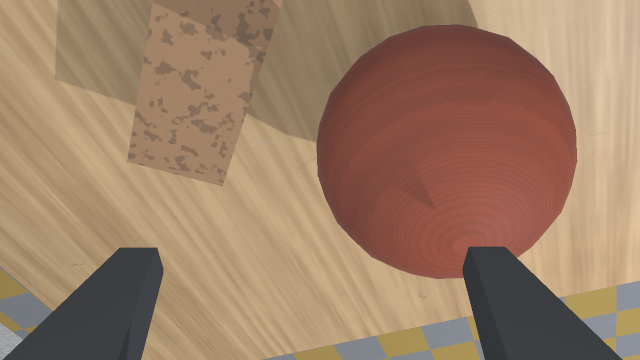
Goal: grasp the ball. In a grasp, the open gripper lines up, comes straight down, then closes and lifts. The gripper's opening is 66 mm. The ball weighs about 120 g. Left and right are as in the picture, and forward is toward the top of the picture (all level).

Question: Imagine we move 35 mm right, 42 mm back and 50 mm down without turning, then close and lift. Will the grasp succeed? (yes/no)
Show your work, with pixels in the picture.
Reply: Open fingertips: [319, 227] and [511, 226]
Their height above the table: 33 mm
Way in: clear.
The fingers overlap it by 22 mm from their tips.
They only catch its edge, so the first finger pushes it aside.
Answer: no
